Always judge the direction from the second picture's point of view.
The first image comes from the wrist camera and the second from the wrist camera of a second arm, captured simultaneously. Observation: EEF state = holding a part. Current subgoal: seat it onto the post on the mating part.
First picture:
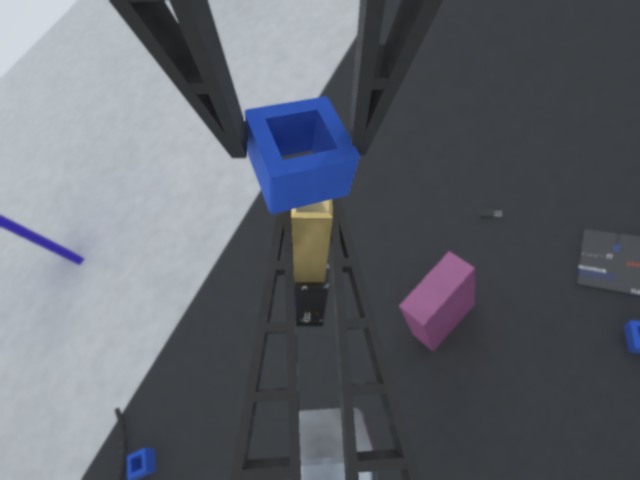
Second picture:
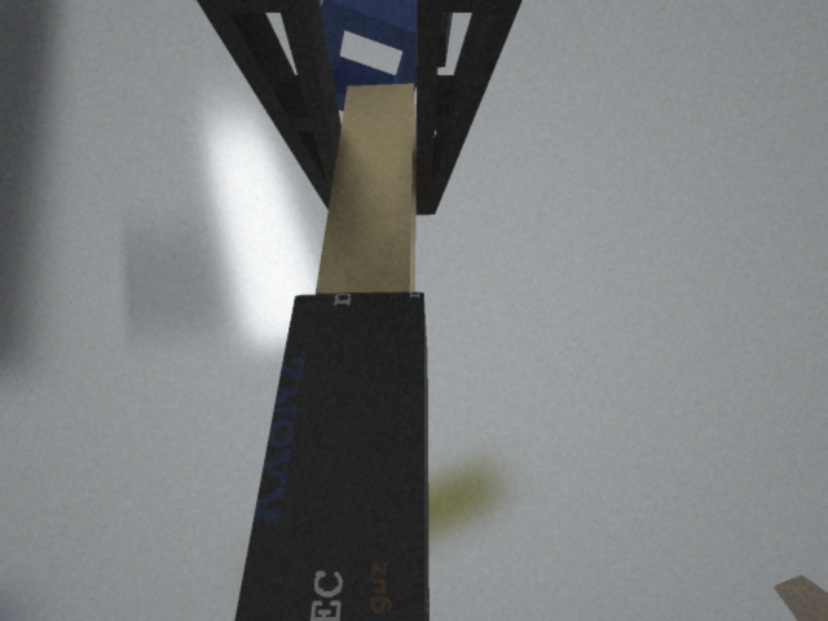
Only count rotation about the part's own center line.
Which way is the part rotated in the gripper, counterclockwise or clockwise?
Clockwise

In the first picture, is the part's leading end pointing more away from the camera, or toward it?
Away

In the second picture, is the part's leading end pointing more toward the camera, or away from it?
Toward
